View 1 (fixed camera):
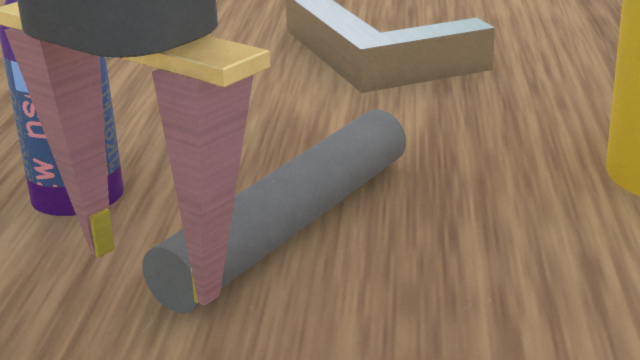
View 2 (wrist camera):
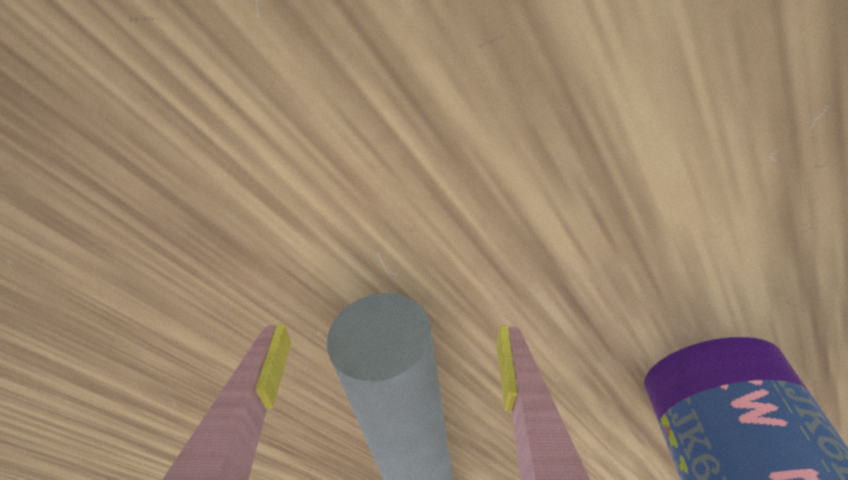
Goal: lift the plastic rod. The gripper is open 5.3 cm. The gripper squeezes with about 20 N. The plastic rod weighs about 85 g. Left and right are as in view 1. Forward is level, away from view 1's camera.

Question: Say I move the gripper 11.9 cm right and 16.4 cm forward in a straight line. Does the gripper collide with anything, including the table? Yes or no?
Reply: No
